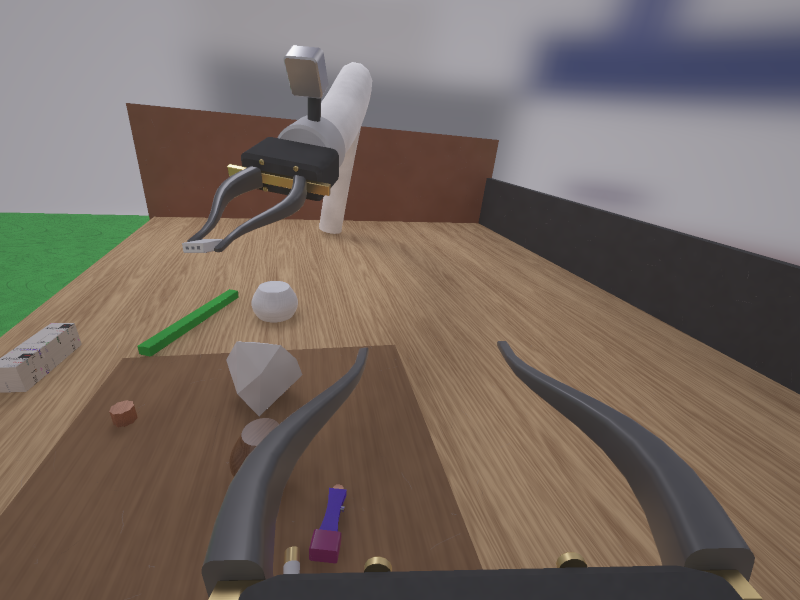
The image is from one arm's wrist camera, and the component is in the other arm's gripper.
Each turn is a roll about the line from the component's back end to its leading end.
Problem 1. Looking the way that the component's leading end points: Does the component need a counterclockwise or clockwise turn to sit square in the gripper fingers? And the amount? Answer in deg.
Counterclockwise, 12°
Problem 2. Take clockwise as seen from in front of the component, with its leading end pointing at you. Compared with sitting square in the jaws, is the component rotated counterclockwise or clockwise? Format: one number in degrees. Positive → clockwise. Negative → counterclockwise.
-12
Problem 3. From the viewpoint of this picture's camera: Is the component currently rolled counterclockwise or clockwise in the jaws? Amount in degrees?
Counterclockwise, 12°
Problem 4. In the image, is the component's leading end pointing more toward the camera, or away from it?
Toward
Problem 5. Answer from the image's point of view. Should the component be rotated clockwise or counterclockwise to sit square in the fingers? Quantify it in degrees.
Clockwise, 12°
